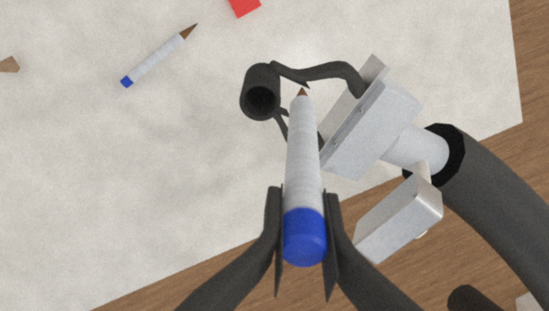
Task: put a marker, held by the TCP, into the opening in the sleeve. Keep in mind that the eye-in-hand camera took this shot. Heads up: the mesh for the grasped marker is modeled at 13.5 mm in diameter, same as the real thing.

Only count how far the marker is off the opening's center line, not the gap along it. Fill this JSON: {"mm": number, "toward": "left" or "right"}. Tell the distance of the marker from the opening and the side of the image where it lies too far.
{"mm": 27, "toward": "right"}

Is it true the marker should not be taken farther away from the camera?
No

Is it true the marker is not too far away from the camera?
Yes

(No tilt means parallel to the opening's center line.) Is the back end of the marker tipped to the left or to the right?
left

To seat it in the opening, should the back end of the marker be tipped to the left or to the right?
right
